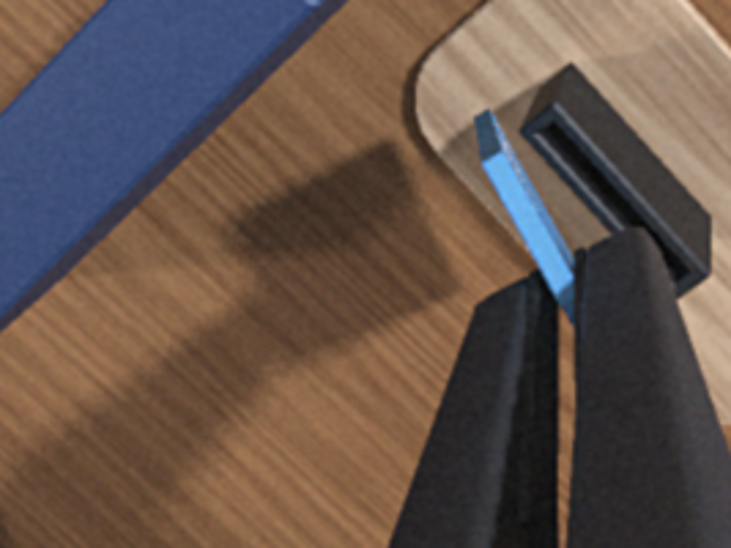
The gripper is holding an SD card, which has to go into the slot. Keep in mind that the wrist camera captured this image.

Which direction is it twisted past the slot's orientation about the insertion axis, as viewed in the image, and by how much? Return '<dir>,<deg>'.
clockwise,12

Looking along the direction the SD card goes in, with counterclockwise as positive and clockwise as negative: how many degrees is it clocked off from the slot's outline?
-12°

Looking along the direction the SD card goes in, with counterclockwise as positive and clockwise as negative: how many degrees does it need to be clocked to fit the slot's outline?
12°

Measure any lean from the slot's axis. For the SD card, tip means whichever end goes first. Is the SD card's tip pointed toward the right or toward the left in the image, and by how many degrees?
Toward the left, 10°

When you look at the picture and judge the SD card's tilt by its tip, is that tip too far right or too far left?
The tip is too far left.

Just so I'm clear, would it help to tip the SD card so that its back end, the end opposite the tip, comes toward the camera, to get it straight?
No

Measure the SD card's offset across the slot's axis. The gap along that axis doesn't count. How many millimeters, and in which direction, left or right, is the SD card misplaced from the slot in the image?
9.4 mm, left

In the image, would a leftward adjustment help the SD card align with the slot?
No

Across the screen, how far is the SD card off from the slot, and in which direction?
9.4 mm to the left
